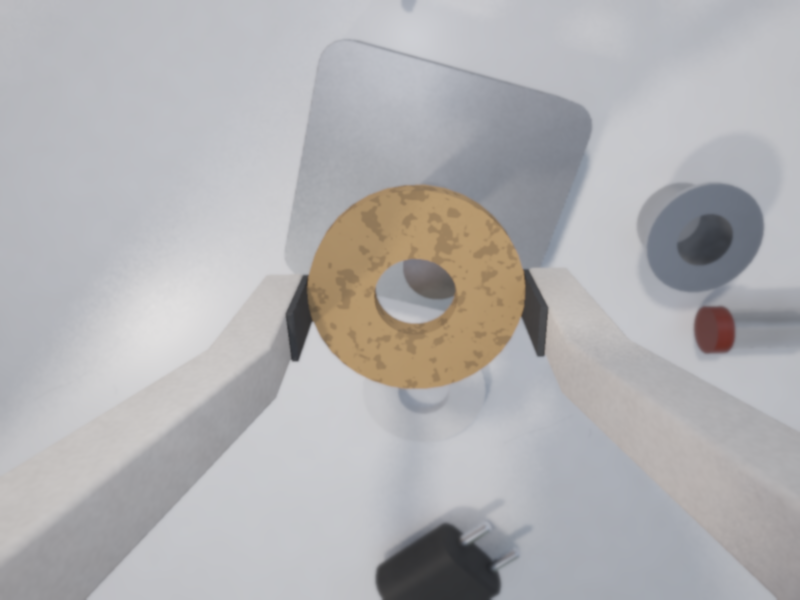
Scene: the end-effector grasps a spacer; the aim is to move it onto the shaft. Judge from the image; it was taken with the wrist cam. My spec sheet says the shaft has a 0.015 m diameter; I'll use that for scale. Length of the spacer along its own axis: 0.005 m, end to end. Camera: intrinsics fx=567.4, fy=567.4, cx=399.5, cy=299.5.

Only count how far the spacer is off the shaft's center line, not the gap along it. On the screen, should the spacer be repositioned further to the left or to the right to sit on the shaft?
It should be repositioned further to the right.
